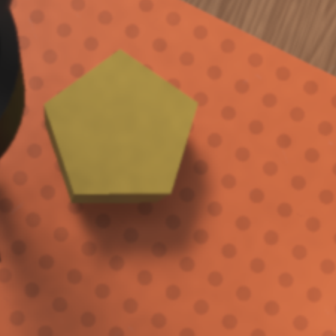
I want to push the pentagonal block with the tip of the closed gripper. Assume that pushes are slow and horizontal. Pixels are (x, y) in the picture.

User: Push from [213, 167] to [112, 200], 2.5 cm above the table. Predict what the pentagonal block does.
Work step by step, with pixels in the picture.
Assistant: In the picture, it goes mostly left.
The center of mass is at [116, 137]. Projected to the push's height, it's at [119, 132].
The push's line passes below the center of mass.
Pushing left, below the center of mass, turns it clockwise.
Answer: It slides, and turns clockwise by about 40° (seen from above).
